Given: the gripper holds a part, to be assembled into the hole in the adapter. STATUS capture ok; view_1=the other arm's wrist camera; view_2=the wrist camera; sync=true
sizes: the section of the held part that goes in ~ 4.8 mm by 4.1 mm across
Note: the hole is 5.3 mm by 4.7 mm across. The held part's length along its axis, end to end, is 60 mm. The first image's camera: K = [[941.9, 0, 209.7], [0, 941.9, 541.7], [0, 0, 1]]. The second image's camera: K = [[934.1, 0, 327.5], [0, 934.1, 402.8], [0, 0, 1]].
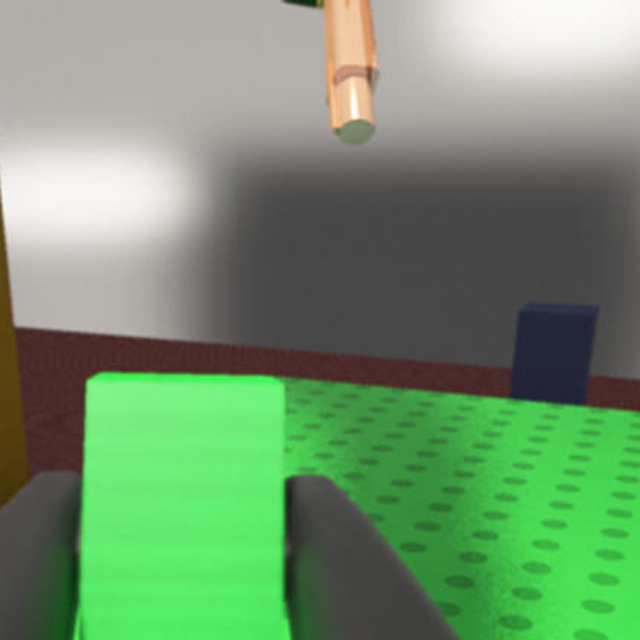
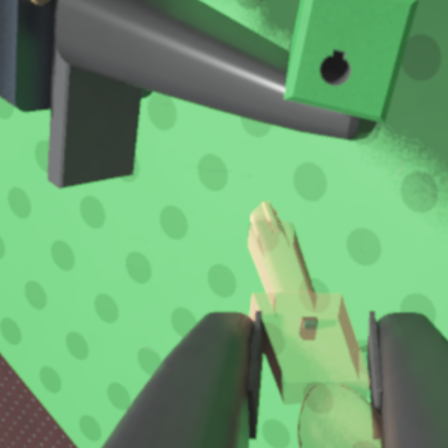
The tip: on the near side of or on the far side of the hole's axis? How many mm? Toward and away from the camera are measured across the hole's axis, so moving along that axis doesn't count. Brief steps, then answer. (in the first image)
The first image: tip at (356, 132), hole at (216, 391)
The second image: tip at (264, 216), hole at (335, 70)
Let g be the gap along the axis, d the offset away from the first image's camera, and s the offset to the right in the first image
s ≈ 15.4 mm
In the first image it looks 28.4 mm out along the axis: 0.96 g - 0.28 d + 0.02 s = 28.4
In the second image it looks -10.2 mm across the axis (right is positive): 0.95 d - 0.31 s = -10.2
Solving: g = 27.6 mm, d = -5.7 mm
Answer: 5.7 mm to the near side
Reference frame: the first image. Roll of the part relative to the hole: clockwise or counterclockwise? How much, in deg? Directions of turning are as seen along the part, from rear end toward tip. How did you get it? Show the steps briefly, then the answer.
Across its tip, its midline runs from (335, 130) to (377, 134)
Matched to the hole, that would run from (334, 132) to (377, 132)
So it's rolled about 5° counterclockwise
Answer: 5° counterclockwise
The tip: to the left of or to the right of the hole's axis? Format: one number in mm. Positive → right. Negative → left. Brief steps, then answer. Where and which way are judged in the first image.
Tip at (356, 132), hole at (216, 391)
Gap along the axis ≈ 27.6 mm
Pushed straight in, it lands at (356, 375)
Its miss has a component of 140.5 px right
Scale that way ≈ 9.1 px/mm
Offset = 140.5 / 9.1 = 15.4 mm
Answer: +15.4
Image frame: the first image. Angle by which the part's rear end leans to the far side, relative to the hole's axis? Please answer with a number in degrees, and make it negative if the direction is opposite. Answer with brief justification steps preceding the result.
Tip at (356, 132)
10 mm back along its center line: (350, 62)
If it were straight, that would be at (355, 48)
The difference has a component of 12.7 px to the far side
At about 5.65 px/mm, that's 12.7 / 5.65 = 2.2 mm
Its rear end leans asin(2.2 / 10) = 13° that way, so its tip points to the near side
Answer: +13
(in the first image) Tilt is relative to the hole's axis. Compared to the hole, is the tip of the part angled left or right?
Right.
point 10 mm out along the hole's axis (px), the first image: (217, 306)
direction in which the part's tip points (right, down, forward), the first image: [0.01, 0.94, -0.34]
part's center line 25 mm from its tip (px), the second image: (296, 307)
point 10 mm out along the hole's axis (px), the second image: (335, 90)
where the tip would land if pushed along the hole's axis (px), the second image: (274, 145)
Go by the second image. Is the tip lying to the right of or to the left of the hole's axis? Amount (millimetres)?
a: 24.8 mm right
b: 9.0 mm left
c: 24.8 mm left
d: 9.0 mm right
b
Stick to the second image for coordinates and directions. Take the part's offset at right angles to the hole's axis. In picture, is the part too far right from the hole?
No
